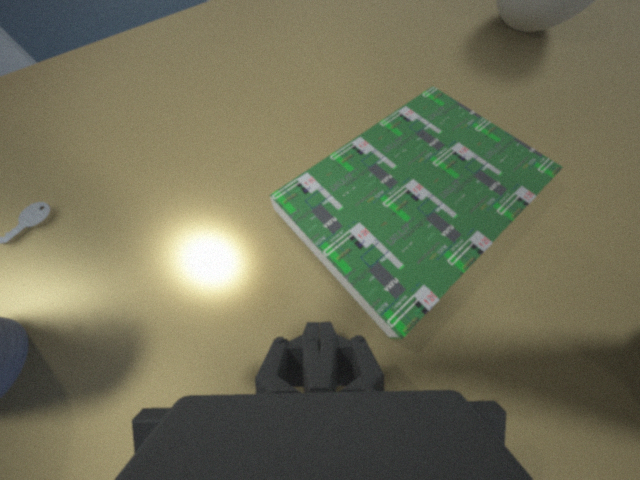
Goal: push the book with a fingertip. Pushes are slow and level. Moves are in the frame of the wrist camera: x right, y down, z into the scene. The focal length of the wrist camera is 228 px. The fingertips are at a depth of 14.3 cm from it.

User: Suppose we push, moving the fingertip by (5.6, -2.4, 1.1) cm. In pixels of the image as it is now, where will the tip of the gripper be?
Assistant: (403, 294)

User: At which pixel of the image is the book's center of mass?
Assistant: (415, 189)

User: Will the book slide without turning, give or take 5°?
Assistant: No

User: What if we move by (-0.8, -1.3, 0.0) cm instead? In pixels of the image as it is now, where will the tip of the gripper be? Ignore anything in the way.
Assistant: (306, 316)
